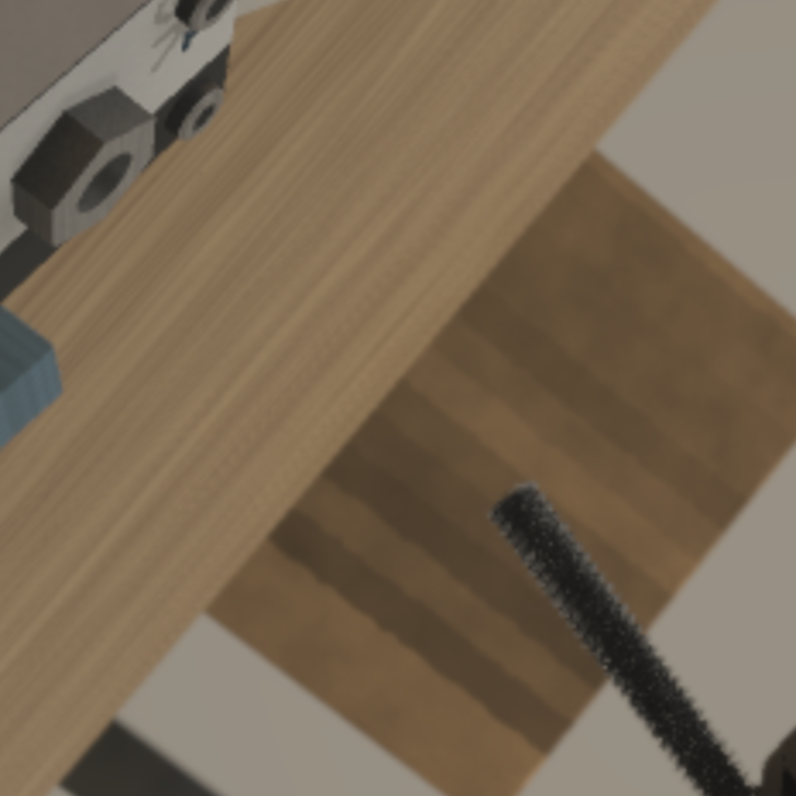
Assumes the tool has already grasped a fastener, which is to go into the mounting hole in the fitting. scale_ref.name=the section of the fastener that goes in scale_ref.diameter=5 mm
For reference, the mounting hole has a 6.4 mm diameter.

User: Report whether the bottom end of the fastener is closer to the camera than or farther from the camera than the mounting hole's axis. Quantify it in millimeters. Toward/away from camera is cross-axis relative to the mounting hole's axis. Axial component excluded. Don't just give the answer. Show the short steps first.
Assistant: Tip at (510, 497), mounting hole at (104, 183)
Gap along the axis ≈ 41.5 mm
Pushed straight in, it lands at (93, 164)
Its miss has a component of 20.4 px closer to the camera
Scale that way ≈ 3.9 px/mm
Offset = 20.4 / 3.9 = 5.2 mm
So: 5.2 mm closer

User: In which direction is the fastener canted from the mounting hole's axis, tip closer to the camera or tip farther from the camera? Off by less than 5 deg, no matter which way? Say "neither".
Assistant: Farther

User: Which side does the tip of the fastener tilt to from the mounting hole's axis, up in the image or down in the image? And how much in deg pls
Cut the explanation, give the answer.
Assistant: 15 deg up
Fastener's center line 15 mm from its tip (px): (617, 643)
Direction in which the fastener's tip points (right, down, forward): [-0.60, -0.79, 0.13]
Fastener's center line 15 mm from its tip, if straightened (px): (653, 611)
